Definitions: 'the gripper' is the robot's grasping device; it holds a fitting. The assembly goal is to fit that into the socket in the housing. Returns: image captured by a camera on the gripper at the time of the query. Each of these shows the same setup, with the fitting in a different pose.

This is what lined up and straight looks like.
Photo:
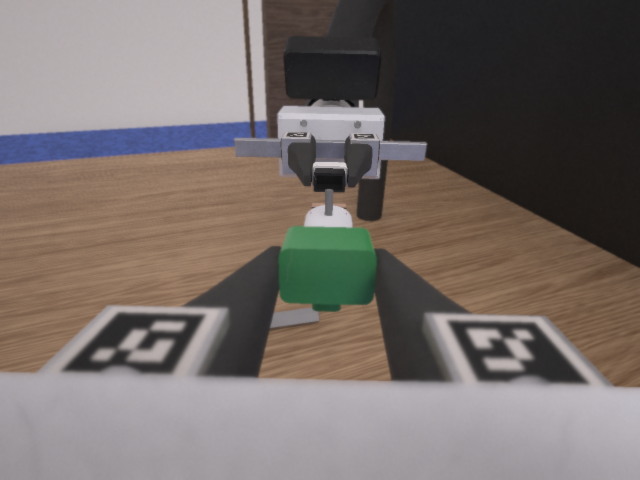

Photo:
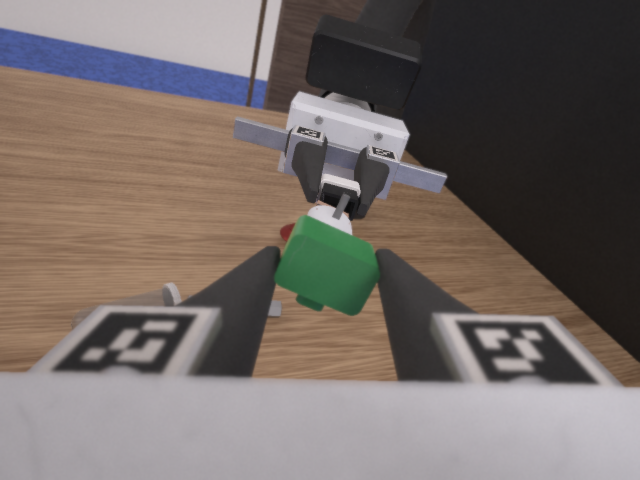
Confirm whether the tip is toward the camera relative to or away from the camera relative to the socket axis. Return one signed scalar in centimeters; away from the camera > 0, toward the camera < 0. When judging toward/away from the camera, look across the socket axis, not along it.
-0.28
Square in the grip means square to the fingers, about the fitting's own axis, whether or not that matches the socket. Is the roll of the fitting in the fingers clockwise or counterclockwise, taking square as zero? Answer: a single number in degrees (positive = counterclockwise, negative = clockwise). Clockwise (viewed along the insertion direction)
-24
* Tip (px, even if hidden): (329, 212)
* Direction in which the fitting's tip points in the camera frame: [0.02, -0.34, 0.94]

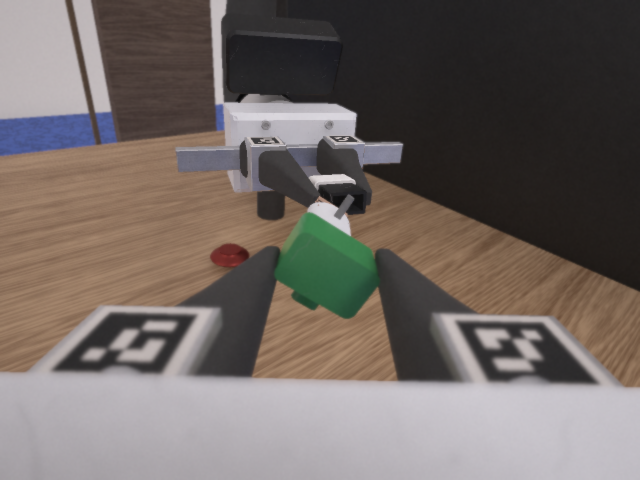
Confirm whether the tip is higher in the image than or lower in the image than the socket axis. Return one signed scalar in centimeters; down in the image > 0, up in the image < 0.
0.04
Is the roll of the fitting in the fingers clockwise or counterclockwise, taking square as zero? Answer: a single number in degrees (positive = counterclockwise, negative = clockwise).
-32
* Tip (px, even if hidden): (328, 209)
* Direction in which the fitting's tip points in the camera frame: [0.01, -0.36, 0.93]

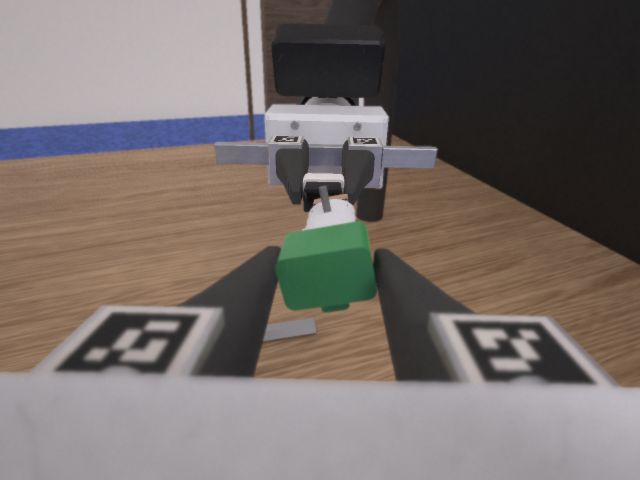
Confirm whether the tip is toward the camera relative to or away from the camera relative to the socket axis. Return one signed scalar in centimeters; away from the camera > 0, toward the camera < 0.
-0.30
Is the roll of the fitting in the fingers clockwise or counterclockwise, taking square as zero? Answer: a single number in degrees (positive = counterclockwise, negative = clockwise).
12
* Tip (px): (332, 202)
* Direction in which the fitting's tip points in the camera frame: [0.04, -0.41, 0.91]

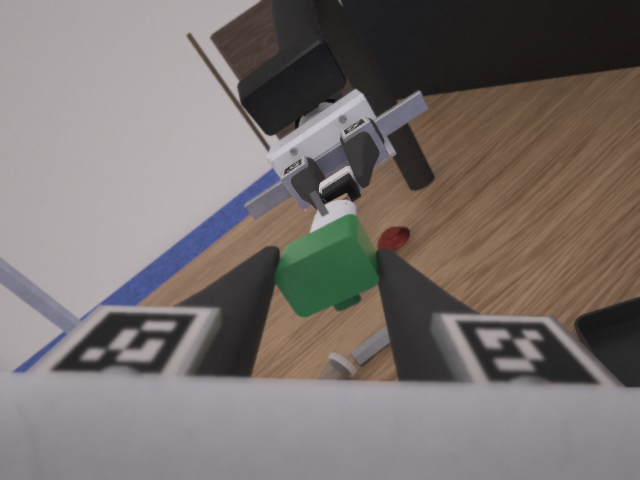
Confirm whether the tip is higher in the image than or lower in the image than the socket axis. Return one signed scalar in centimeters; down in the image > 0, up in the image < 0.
-0.32
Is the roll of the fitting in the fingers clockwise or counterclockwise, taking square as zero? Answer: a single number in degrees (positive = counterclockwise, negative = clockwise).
31
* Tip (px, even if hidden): (336, 205)
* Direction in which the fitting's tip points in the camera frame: [0.07, -0.39, 0.92]

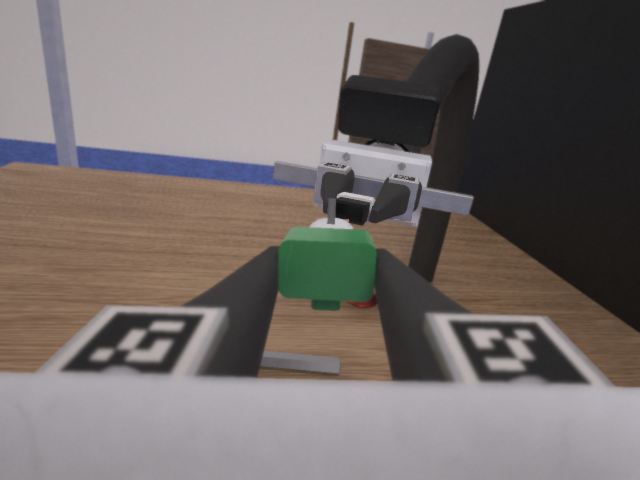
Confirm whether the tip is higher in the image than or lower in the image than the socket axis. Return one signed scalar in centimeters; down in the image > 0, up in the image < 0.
0.11
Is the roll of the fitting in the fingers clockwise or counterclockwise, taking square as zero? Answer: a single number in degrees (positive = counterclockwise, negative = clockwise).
-1
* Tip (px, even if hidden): (332, 225)
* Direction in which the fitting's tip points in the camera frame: [0.04, -0.23, 0.97]

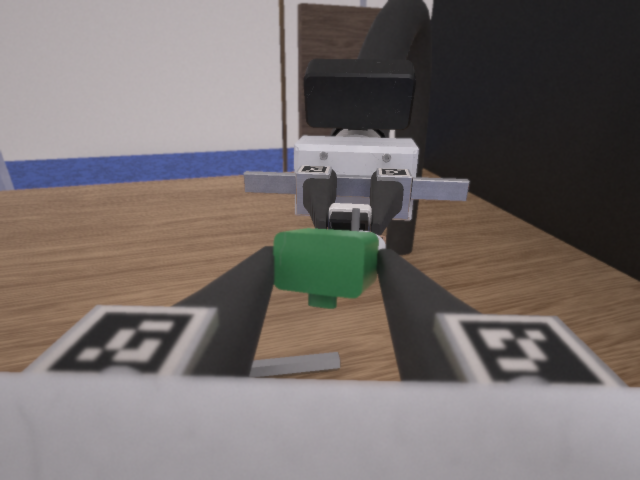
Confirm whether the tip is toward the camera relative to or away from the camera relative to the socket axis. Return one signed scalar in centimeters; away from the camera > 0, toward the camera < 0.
0.22
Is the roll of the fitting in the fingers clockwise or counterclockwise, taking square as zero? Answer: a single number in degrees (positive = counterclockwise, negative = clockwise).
-1
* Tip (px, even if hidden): (370, 242)
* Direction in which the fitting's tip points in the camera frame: [0.33, -0.09, 0.94]

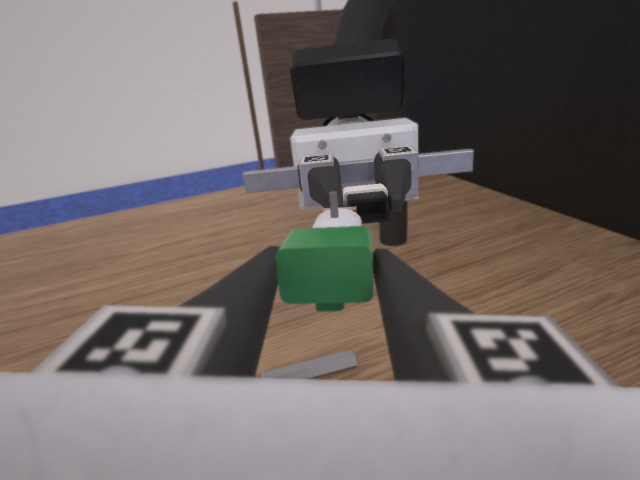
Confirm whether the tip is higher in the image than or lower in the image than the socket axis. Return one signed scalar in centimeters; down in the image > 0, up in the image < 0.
0.09
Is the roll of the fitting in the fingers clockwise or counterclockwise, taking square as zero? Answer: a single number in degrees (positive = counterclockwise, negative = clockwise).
5
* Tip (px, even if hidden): (340, 213)
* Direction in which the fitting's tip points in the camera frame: [0.10, -0.32, 0.94]
